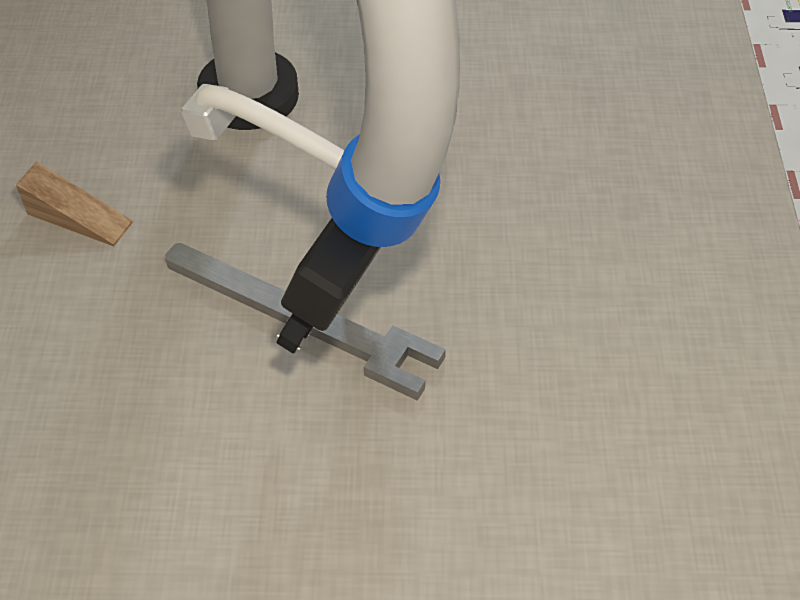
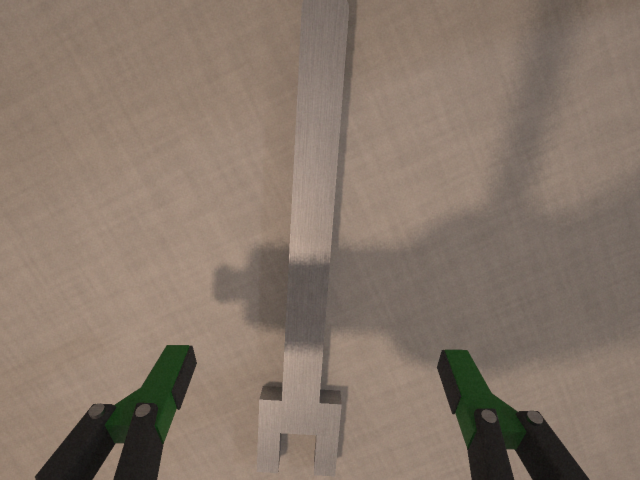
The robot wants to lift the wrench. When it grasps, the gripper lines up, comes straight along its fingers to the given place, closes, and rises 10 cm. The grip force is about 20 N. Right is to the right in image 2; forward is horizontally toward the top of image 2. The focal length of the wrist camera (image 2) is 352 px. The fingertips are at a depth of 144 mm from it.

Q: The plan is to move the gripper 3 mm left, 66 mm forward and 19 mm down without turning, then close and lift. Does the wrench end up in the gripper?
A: No

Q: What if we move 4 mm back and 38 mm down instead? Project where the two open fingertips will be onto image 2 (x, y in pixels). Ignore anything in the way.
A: [221, 323] and [414, 327]

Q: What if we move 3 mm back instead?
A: [195, 359] and [438, 364]
